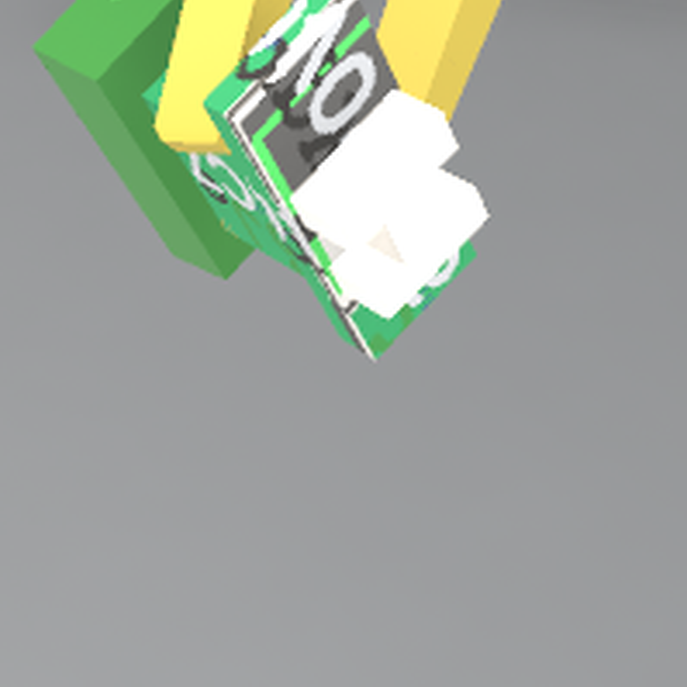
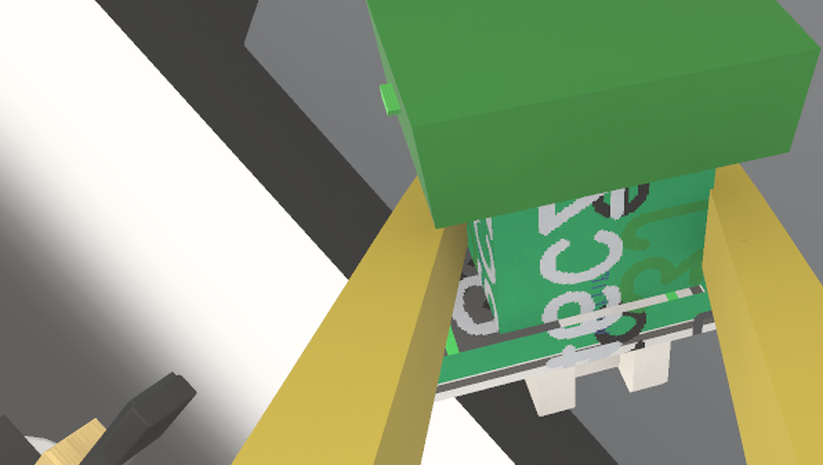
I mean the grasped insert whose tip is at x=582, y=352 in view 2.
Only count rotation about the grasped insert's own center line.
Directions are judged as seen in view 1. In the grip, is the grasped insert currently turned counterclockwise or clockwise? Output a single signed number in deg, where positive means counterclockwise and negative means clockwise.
-18.5

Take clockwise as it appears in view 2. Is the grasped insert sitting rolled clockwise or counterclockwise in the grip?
Counterclockwise
